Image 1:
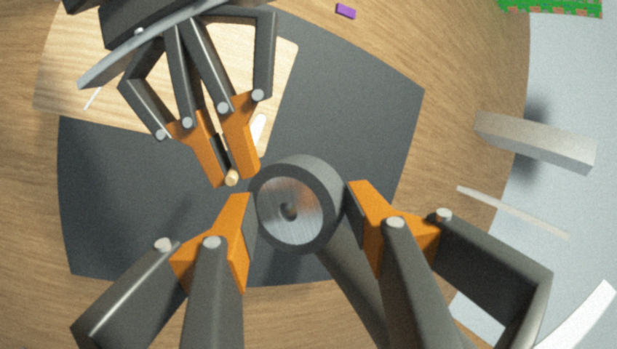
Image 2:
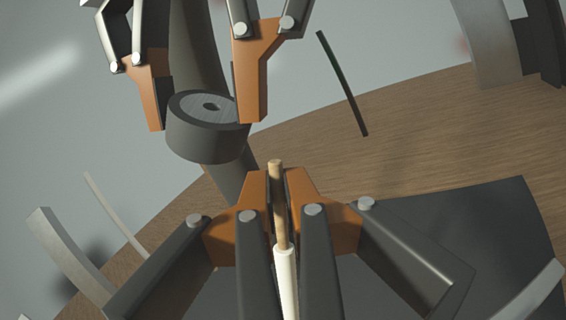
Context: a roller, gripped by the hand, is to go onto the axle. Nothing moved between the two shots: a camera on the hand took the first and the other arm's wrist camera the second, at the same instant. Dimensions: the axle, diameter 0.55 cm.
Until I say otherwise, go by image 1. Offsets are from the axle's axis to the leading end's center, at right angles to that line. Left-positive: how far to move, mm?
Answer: 32 mm

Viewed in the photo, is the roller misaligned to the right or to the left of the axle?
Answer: Right

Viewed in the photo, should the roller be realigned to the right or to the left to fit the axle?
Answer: Left

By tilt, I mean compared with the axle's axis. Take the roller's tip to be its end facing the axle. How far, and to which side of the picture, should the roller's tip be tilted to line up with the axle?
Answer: 28° to the left

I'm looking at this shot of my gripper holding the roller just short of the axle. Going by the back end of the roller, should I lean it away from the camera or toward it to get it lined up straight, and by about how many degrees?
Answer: Away from the camera, 2°

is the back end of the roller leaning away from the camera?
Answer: no
